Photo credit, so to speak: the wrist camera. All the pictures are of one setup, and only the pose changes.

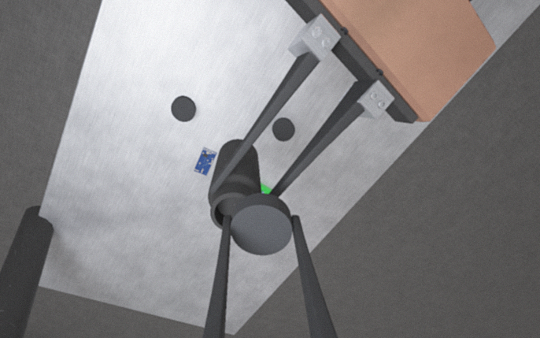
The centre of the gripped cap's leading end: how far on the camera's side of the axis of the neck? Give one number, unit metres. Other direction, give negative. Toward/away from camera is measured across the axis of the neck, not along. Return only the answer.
0.005
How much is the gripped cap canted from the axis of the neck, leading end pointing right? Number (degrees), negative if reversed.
6.0
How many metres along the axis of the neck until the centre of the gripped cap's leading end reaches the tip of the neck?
0.013 m

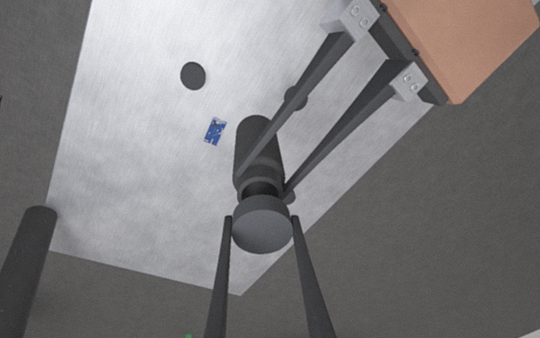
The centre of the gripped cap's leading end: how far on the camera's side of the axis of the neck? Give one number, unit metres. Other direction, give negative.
0.000
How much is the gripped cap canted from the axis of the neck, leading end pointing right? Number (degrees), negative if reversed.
0.0
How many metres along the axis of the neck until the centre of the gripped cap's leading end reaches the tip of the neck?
0.022 m

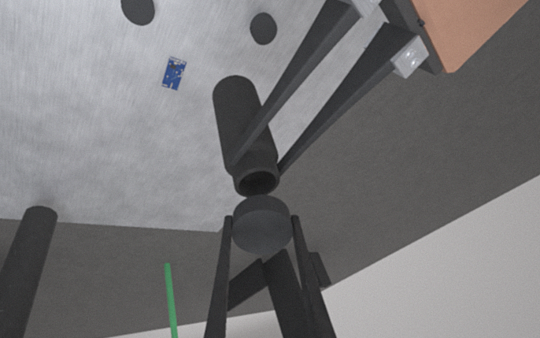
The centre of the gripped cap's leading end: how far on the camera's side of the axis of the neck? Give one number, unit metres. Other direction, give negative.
0.000
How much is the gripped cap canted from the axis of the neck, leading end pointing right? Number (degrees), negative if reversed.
6.7
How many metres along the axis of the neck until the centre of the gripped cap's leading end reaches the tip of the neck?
0.027 m

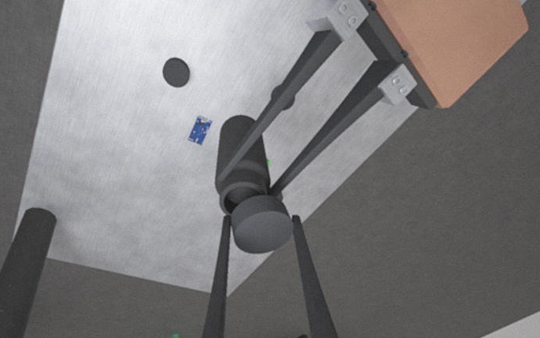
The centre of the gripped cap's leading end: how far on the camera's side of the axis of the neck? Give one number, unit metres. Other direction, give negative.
-0.003
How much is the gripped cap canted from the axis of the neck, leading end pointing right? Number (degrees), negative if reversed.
-8.3
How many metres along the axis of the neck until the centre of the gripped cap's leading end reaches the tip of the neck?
0.013 m

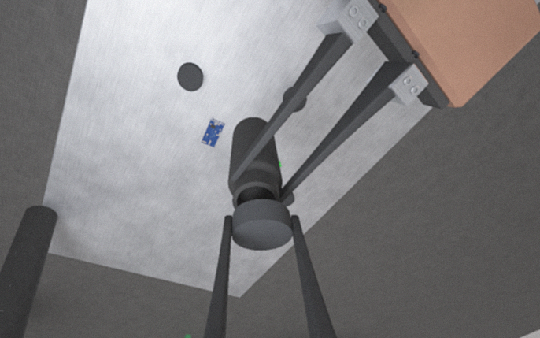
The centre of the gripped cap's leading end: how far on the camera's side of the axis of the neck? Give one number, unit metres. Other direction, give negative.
0.001
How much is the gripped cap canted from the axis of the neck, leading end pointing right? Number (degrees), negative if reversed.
0.8
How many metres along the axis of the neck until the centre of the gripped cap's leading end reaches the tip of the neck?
0.016 m

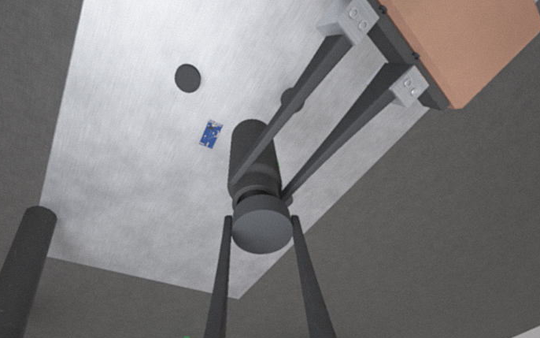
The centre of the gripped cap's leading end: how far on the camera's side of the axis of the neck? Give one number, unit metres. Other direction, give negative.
0.000
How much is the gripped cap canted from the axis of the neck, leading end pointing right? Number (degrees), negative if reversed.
0.6
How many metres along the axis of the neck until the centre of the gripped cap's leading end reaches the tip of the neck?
0.013 m

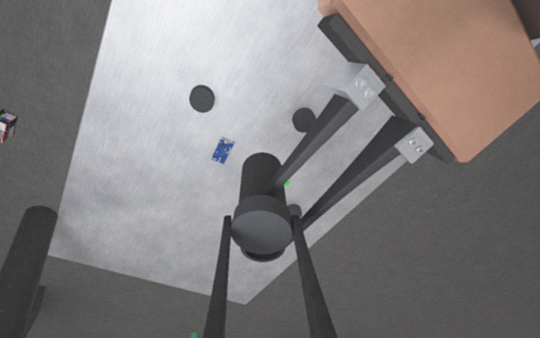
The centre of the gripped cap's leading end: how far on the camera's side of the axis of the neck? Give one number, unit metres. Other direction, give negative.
0.031
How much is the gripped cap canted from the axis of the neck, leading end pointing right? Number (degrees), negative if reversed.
3.6
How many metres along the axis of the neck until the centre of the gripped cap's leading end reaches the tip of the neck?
0.002 m

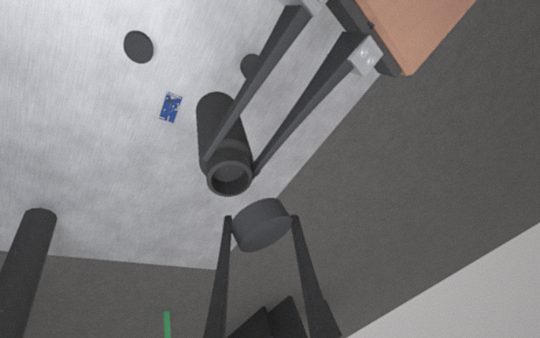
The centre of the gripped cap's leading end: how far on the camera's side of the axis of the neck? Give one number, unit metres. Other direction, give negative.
-0.006
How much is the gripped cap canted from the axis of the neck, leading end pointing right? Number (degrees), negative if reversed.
-14.6
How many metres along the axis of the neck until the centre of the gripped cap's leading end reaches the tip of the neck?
0.033 m
